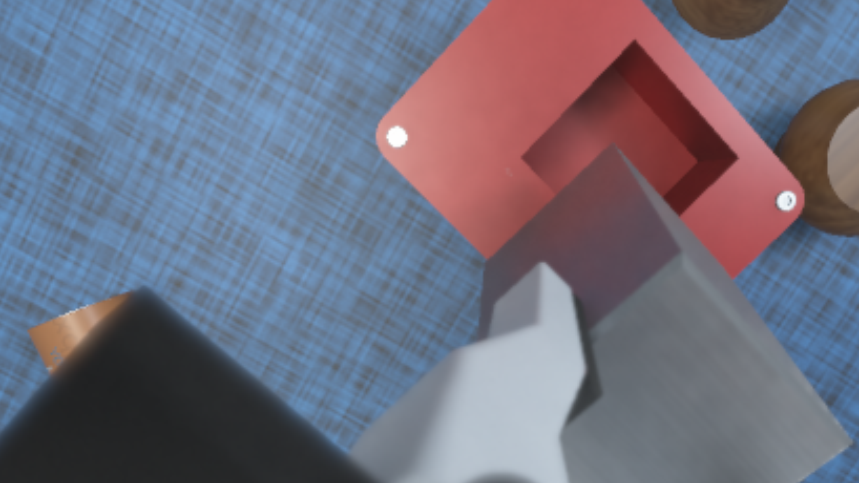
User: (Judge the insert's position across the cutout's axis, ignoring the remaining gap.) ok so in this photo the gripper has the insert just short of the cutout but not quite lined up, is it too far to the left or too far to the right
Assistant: too far to the left
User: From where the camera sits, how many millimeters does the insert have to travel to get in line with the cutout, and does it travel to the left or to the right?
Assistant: 10 mm, to the right
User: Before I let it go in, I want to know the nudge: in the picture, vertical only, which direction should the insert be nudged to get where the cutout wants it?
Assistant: Up
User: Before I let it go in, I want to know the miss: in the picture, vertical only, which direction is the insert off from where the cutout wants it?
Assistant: Down
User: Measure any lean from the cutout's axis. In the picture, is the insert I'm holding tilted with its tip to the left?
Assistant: No
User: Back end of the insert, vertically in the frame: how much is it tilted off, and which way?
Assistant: 12°, down
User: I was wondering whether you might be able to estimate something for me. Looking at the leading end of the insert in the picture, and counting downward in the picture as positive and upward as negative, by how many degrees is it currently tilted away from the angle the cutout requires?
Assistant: -12°
